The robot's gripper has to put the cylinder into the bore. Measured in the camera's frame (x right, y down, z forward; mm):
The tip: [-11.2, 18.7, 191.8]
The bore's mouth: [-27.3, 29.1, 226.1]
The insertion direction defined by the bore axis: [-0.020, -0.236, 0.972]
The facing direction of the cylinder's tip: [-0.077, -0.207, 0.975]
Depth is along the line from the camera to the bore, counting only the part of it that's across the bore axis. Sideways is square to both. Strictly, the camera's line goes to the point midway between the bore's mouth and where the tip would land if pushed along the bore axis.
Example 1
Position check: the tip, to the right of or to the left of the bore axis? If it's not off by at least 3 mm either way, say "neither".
Right

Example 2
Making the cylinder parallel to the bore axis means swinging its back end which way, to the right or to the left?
Left

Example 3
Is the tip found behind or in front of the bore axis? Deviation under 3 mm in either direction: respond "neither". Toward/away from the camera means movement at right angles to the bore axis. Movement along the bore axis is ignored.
In front

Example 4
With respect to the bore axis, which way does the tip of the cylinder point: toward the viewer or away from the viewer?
Away
